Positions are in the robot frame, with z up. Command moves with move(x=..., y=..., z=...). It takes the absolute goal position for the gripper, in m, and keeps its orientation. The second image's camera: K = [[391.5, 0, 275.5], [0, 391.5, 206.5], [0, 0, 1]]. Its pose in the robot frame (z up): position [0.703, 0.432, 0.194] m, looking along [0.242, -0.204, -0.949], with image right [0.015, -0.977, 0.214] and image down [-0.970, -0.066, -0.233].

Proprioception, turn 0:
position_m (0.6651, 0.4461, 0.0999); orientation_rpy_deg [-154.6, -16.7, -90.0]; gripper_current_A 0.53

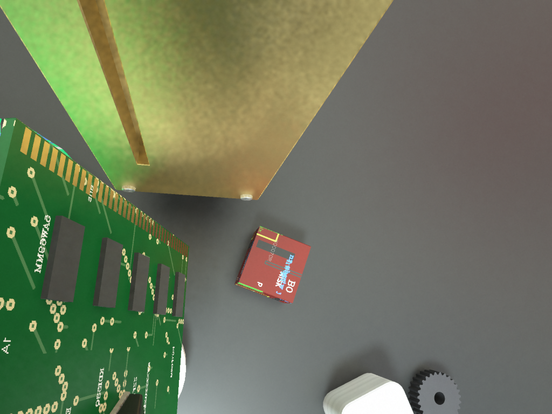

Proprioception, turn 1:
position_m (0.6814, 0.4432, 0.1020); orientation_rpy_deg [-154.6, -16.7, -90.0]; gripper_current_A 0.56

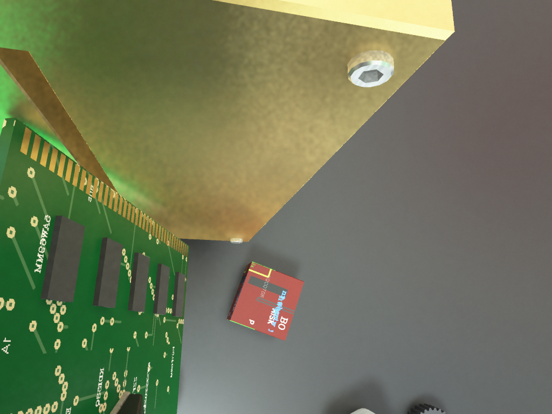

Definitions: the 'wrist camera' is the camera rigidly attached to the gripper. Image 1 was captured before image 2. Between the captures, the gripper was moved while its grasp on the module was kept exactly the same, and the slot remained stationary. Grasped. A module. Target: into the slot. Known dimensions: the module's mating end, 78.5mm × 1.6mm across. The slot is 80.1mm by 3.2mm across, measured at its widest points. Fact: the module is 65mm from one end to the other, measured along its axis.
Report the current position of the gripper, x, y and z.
(0.6814, 0.4432, 0.1020)
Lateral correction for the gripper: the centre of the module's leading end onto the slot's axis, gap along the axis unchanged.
move(x=0.6814, y=0.4488, z=0.1148)
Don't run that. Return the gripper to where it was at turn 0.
move(x=0.6651, y=0.4461, z=0.0999)
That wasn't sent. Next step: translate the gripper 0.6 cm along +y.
move(x=0.6814, y=0.4492, z=0.1020)
